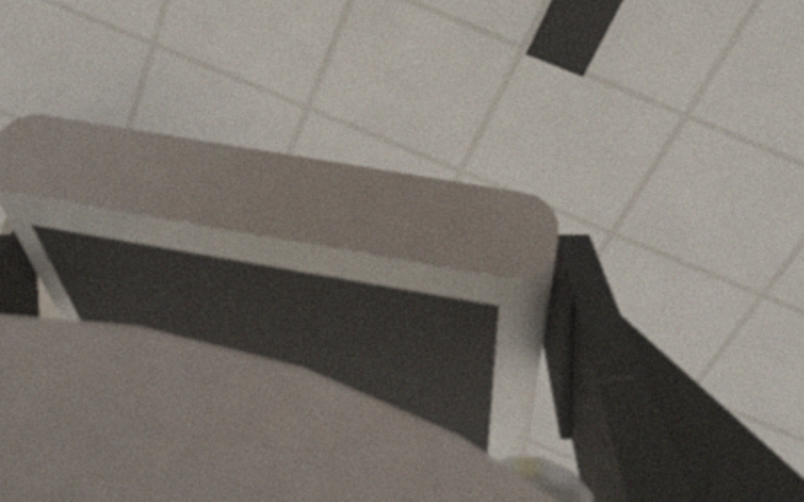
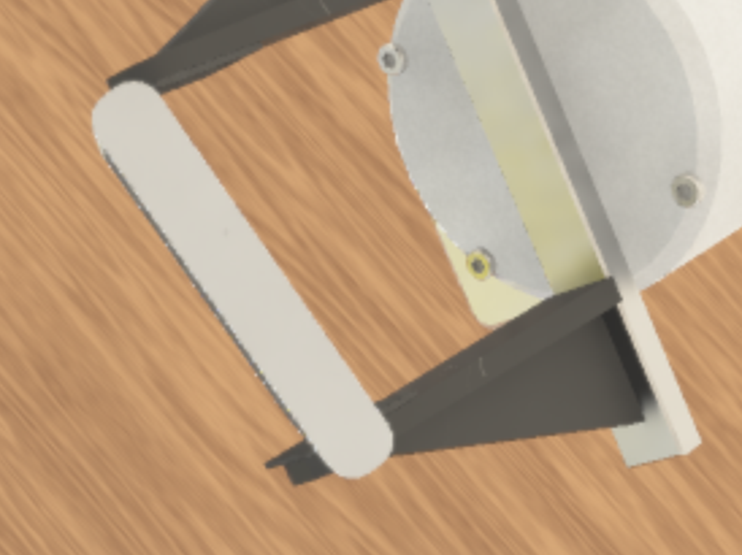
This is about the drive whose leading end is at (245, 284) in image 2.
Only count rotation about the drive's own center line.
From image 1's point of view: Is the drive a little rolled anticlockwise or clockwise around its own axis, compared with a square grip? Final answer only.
clockwise
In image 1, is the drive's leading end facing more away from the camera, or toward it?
away
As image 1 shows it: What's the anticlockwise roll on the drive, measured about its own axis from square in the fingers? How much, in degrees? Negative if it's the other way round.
-11
